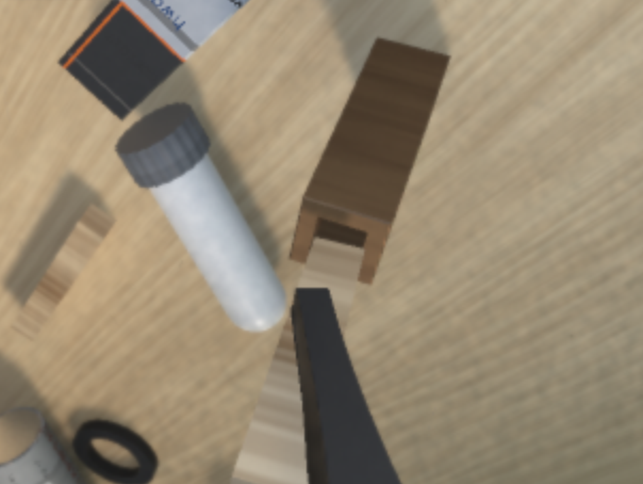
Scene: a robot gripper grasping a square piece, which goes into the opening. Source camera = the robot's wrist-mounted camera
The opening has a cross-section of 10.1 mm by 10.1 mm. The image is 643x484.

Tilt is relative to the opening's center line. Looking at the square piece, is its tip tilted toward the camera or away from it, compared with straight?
away
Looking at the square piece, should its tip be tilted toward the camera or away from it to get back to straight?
toward
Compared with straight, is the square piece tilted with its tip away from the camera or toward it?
It's tilted with its tip away from the camera.
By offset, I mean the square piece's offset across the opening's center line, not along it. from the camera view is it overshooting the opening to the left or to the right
to the right
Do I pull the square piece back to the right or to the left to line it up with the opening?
left
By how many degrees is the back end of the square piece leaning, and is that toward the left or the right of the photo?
3°, toward the right.
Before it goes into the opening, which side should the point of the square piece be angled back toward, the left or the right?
It should be angled back toward the right.
